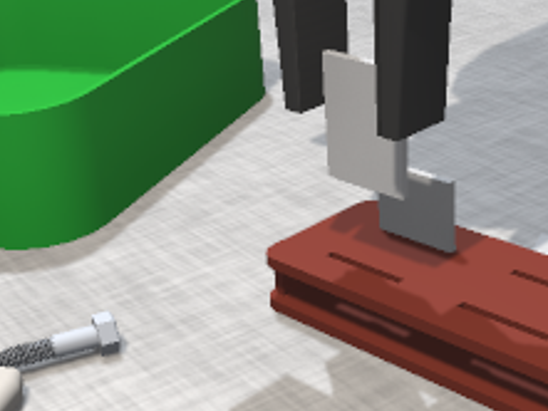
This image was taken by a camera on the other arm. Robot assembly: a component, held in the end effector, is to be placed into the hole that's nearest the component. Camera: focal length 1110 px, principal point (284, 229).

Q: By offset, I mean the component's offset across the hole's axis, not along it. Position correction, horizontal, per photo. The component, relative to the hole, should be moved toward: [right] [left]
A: Left
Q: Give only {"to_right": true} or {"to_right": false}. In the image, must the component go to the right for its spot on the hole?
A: {"to_right": false}
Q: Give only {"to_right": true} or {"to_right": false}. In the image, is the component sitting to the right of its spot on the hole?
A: {"to_right": true}
